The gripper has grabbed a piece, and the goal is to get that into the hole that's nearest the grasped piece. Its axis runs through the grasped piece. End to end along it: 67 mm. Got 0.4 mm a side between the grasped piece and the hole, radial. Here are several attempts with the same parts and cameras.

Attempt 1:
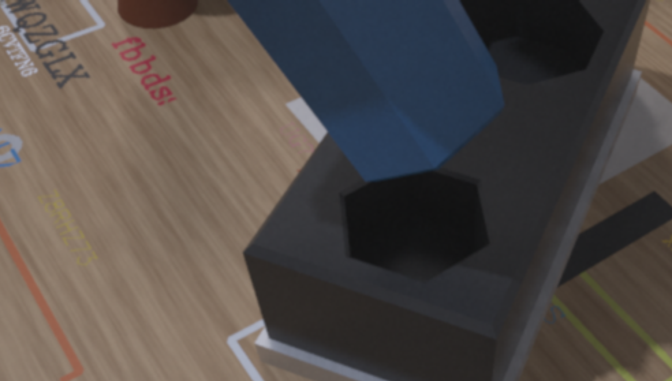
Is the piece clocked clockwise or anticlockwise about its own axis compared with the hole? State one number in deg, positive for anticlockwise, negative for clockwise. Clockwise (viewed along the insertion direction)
-1
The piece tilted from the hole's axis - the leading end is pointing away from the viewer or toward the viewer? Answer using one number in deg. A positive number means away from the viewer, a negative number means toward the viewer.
-15
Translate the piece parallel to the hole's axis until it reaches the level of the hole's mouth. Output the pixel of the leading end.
(435, 228)

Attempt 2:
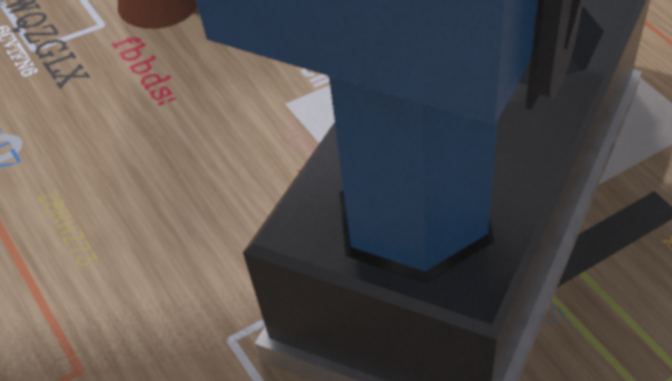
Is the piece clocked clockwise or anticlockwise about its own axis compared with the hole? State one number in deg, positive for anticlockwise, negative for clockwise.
0
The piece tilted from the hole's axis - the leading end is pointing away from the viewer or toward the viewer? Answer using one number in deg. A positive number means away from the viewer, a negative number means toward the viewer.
0
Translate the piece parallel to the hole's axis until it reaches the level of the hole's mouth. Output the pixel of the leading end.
(415, 216)

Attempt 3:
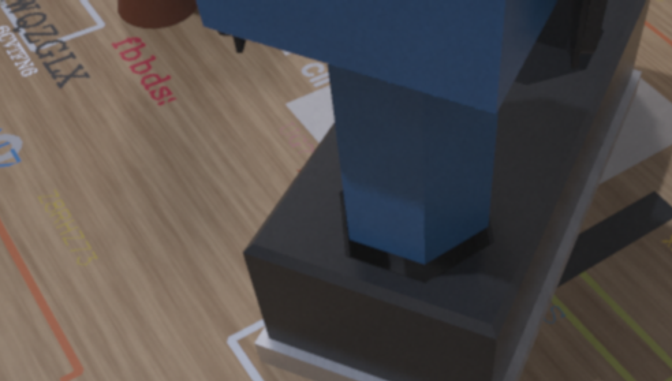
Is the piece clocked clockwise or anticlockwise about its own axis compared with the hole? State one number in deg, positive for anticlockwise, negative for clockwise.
0
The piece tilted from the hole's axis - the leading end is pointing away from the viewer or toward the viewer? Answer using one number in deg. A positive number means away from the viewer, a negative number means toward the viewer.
0
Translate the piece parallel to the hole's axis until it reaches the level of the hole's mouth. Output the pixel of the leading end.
(415, 216)

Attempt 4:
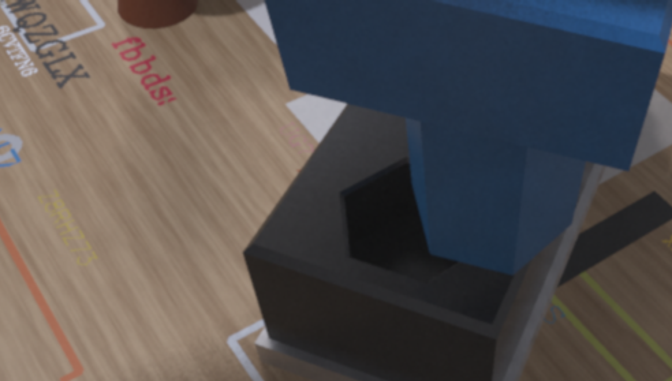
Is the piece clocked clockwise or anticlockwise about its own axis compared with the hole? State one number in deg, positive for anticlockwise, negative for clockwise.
5
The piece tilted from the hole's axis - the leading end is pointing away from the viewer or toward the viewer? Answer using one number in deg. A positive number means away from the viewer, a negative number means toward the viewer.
9
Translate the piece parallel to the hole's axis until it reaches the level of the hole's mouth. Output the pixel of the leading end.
(488, 242)
